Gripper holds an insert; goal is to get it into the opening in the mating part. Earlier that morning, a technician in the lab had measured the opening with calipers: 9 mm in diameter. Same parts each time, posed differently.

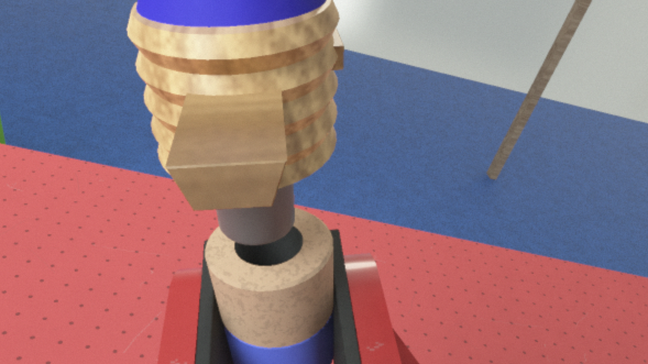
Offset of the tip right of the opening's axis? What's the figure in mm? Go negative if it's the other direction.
-1.0
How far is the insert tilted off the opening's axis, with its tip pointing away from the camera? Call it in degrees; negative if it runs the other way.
-2

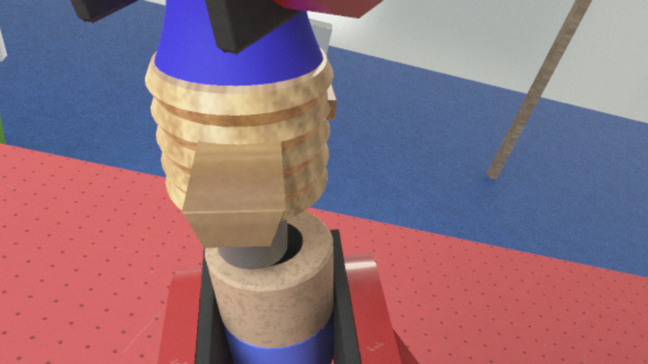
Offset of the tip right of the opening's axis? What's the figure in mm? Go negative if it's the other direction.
-2.1
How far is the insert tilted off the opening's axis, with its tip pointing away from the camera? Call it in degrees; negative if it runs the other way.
-3

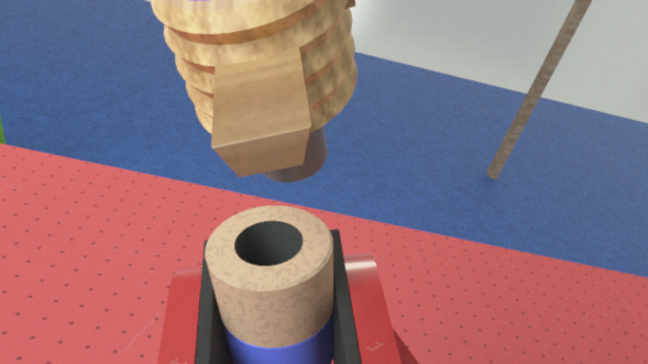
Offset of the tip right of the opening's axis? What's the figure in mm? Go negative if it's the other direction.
4.2
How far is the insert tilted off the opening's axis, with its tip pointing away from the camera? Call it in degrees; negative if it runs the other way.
8

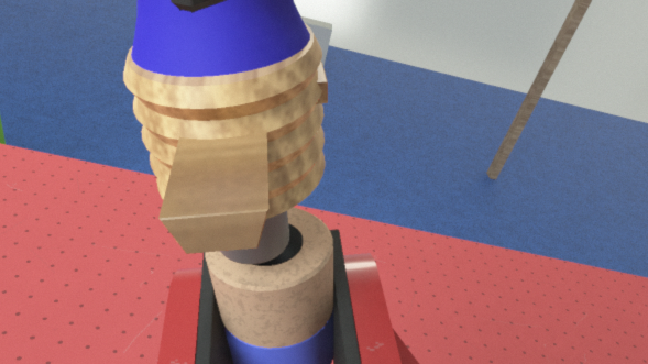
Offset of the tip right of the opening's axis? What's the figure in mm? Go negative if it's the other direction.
-1.8
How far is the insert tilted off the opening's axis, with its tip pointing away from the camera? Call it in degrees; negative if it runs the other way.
-1

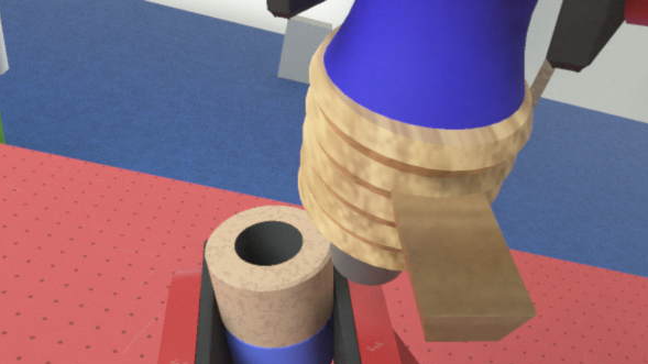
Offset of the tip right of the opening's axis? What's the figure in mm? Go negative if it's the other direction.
11.9
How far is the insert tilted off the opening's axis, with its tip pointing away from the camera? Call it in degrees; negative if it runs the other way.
7

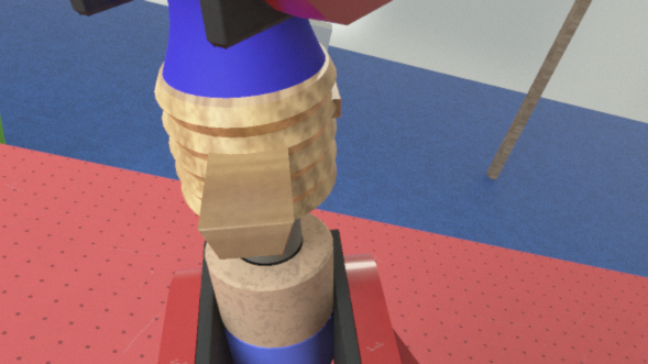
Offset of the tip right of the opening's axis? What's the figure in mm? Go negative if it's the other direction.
0.0
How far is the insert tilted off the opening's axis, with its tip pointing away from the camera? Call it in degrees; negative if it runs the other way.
0

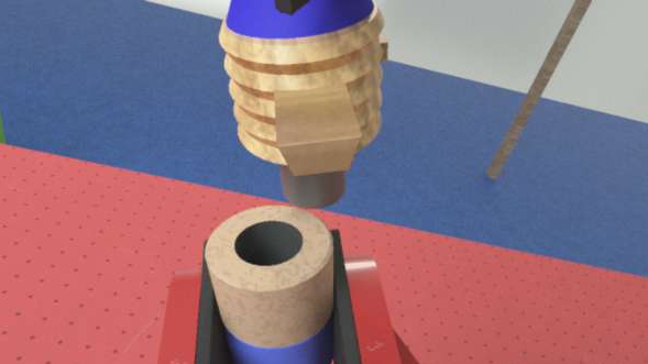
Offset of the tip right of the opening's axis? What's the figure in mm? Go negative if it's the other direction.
6.8

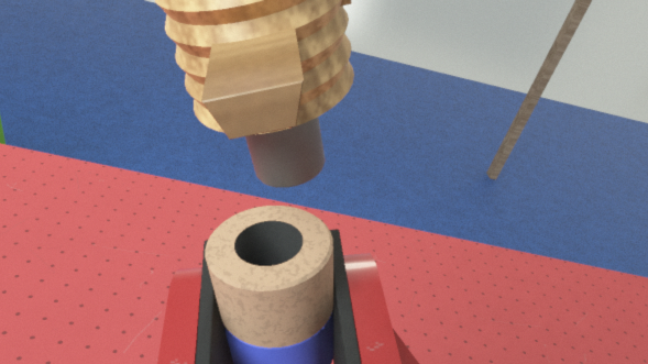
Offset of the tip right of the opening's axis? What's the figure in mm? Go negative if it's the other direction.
3.8
